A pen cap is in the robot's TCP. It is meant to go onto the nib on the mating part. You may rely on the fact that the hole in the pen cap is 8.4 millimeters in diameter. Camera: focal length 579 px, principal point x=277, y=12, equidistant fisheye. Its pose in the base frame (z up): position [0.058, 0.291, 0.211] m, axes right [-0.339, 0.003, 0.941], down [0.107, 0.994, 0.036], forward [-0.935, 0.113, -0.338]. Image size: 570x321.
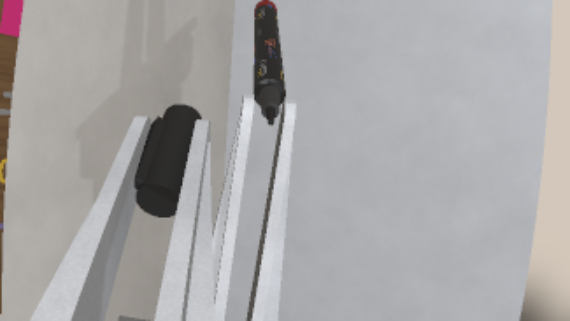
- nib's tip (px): x=271, y=122
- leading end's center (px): x=183, y=119
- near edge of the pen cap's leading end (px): x=183, y=103
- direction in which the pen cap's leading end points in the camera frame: [0.05, -0.44, 0.89]
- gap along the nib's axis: 0.66 cm
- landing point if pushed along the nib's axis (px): x=185, y=110
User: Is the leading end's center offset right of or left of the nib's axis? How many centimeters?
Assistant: left, 2.72 cm
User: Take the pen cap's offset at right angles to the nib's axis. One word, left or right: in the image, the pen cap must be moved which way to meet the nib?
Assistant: right
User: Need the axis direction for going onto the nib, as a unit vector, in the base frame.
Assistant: [-0.92, -0.16, -0.36]
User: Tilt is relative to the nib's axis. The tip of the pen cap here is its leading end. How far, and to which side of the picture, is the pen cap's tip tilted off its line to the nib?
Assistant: 3° to the right
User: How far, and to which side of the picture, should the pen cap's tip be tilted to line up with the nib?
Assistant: 3° to the left
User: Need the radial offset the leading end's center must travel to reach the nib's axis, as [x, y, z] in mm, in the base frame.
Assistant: [-10.6, 4.4, 24.7]
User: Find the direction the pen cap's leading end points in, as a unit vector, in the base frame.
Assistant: [-0.90, -0.34, -0.27]
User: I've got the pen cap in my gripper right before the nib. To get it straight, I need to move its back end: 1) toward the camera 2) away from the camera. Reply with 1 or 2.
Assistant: 1
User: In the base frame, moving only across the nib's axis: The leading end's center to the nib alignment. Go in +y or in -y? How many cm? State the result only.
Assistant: +y, 0.44 cm
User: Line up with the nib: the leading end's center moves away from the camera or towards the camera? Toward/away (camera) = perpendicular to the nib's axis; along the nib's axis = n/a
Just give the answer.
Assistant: away
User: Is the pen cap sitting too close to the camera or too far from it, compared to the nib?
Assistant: Too close
